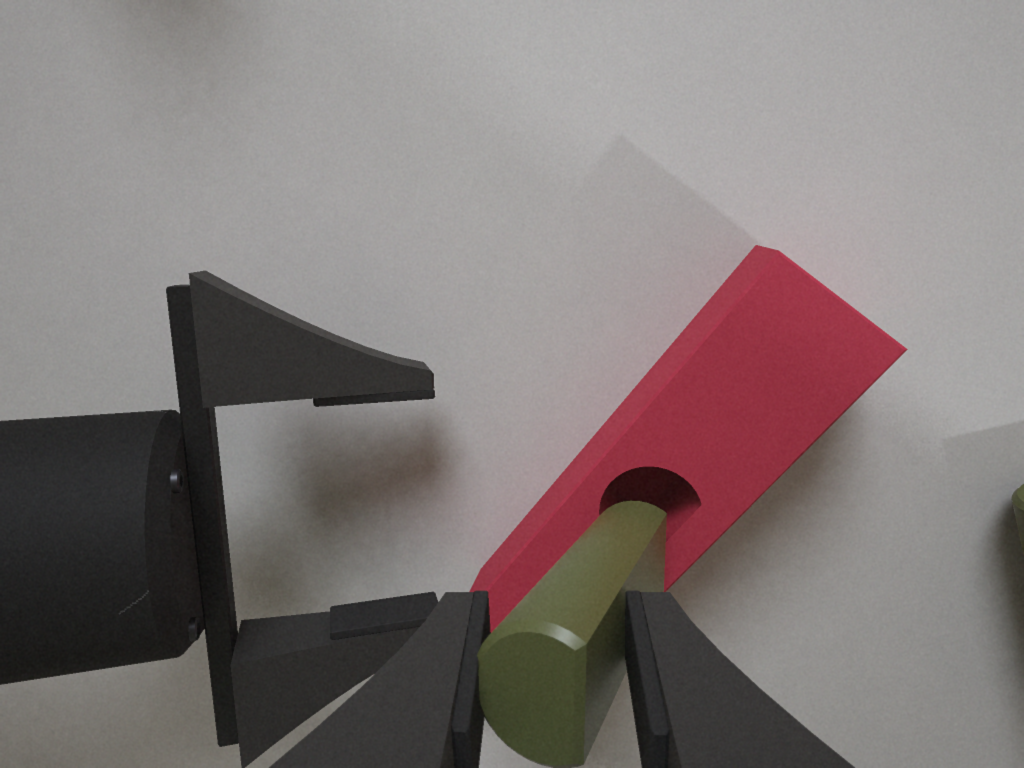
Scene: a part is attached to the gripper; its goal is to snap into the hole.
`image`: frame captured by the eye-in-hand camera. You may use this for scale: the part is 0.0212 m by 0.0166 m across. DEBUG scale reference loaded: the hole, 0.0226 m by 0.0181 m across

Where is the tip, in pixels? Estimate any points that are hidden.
(638, 546)
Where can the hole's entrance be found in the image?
(650, 514)
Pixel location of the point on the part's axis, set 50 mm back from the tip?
(566, 657)
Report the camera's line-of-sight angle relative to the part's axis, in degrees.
24 degrees
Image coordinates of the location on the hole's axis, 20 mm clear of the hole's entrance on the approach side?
(649, 558)
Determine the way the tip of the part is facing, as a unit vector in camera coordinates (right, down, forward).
[0.39, -0.11, 0.91]
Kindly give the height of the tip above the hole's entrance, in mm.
3.2 mm
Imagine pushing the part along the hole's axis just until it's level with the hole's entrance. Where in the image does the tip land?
(638, 539)
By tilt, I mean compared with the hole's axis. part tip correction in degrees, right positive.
-11
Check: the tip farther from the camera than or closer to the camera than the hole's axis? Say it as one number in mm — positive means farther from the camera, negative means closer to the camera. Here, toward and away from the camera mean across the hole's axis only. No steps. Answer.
6.3
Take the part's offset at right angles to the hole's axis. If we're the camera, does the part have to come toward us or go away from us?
toward us
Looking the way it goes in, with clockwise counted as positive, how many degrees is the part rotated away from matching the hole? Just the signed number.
-38
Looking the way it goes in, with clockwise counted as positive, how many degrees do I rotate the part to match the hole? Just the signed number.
+38
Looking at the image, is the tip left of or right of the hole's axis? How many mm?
left, 2.3 mm
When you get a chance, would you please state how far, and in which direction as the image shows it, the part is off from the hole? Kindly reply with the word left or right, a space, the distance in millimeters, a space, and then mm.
left 2.3 mm
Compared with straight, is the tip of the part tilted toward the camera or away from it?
The tip is tilted 7° away from the camera.
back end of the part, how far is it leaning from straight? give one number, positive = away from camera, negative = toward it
-7°
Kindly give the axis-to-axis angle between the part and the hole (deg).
13 degrees
